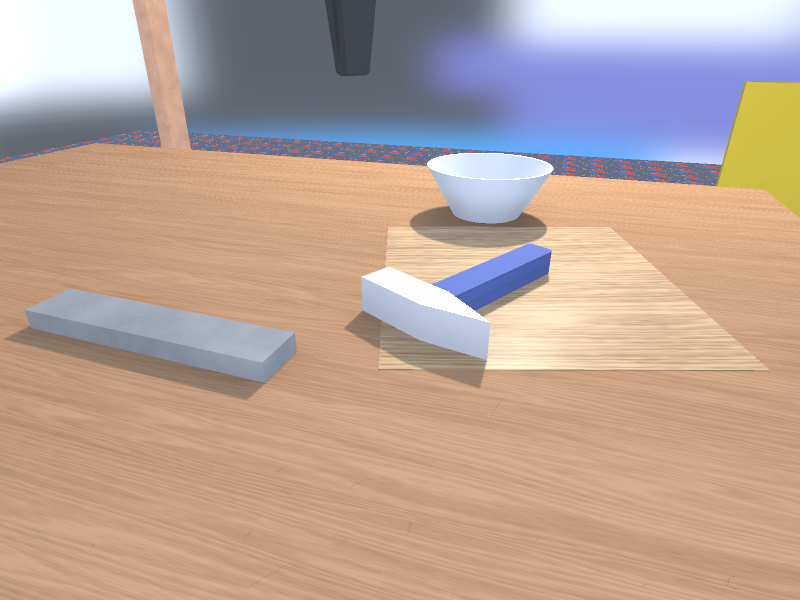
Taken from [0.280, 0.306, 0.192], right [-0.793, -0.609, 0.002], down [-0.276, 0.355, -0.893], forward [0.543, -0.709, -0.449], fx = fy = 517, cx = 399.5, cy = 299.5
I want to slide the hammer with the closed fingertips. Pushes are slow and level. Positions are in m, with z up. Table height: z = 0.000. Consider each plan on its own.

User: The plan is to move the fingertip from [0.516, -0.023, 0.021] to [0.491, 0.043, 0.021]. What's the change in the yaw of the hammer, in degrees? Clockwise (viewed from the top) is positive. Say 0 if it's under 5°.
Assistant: -37

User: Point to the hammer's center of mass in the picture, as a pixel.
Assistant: [422, 304]

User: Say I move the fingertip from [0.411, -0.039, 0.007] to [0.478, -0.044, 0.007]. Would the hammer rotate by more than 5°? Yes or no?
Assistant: Yes

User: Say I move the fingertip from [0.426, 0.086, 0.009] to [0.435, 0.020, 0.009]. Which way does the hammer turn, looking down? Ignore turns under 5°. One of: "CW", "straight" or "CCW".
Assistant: CCW
